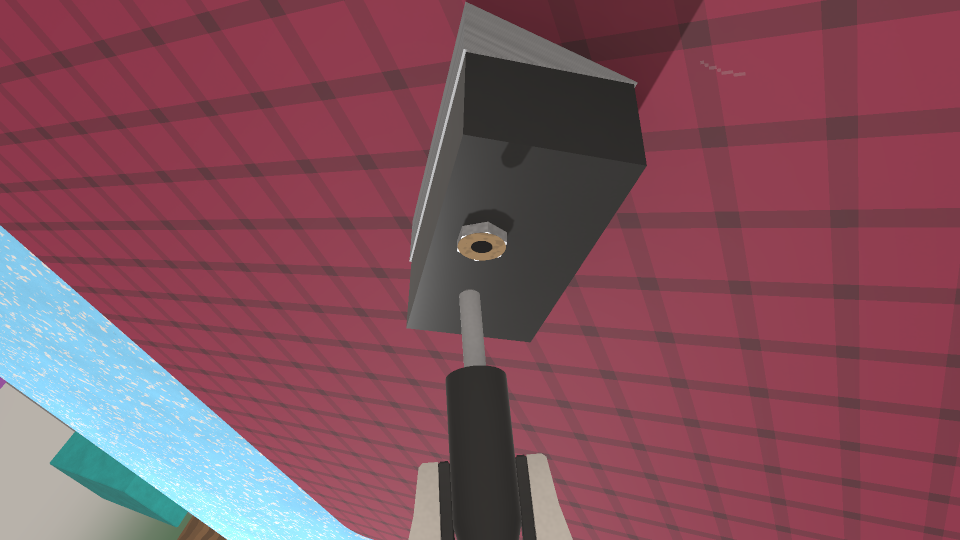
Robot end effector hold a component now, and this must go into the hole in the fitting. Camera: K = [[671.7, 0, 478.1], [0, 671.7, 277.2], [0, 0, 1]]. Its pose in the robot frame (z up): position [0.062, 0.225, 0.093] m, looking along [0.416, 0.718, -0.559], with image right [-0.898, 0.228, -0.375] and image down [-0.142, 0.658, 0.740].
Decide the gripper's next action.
Tilt the component's back end 5.0° to the left, pivoting on its tip. Shift the component 2.3 mm to the right. Then guide it straight in.
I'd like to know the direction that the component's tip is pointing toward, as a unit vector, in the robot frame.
[0.41, -0.18, -0.89]
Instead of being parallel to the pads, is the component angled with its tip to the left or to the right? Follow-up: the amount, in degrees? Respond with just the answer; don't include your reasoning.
0.0°
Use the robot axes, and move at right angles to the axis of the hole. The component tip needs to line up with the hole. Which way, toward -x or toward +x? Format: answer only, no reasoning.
-x
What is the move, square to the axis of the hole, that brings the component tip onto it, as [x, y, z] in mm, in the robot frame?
[-2.2, 0.3, -0.8]
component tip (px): (469,292)
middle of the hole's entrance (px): (481,246)
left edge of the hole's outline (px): (470,246)
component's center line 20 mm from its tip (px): (476,389)
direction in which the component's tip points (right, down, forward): [-0.07, -0.84, 0.54]
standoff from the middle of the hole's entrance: 10.6 mm
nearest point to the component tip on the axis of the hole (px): (481,292)
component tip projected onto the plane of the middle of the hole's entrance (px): (470,247)
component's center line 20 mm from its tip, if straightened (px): (466,389)
